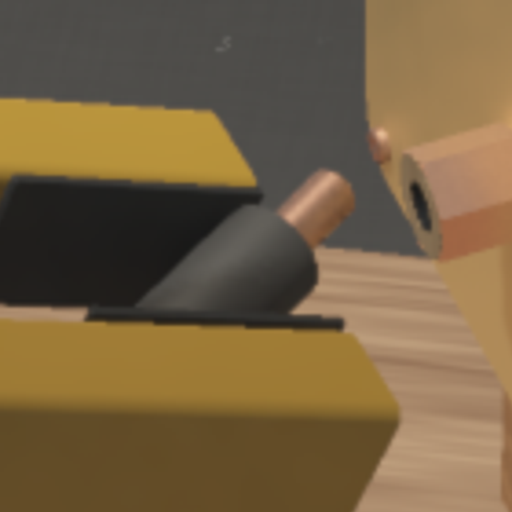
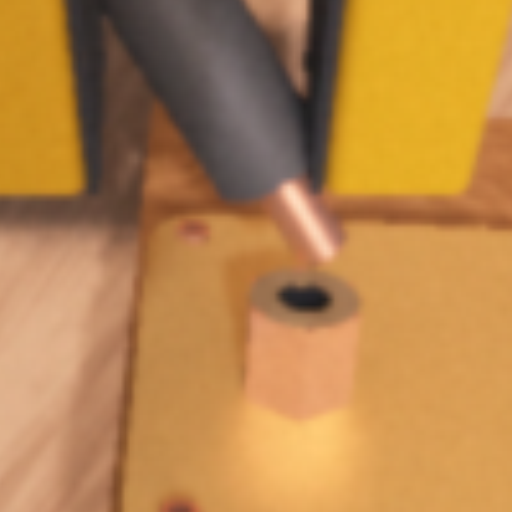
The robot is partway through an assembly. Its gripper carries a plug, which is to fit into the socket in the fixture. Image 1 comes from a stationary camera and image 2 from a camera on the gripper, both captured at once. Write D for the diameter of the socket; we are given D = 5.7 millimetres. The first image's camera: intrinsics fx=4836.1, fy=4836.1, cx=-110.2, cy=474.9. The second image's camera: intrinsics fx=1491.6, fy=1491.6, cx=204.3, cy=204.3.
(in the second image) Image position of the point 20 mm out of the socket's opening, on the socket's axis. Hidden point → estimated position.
(322, 122)

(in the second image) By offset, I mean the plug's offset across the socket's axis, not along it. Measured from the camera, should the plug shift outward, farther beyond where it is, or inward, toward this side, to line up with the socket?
Outward

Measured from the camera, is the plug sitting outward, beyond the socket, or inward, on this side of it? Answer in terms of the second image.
Inward

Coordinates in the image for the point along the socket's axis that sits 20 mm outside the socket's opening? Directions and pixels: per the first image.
(239, 259)

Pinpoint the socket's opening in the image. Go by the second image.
(304, 298)

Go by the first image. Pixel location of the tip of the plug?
(338, 187)

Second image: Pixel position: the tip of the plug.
(325, 251)

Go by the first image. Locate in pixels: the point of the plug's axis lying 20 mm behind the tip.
(220, 303)

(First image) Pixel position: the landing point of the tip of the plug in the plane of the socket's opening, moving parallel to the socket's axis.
(417, 164)

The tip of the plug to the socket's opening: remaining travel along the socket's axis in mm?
8.7 mm

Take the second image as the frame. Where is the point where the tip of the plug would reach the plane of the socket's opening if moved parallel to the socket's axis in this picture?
(317, 326)

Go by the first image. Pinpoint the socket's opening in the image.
(421, 206)

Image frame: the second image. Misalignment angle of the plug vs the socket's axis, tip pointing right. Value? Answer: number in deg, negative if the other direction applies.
32

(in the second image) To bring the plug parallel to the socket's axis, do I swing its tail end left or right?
right
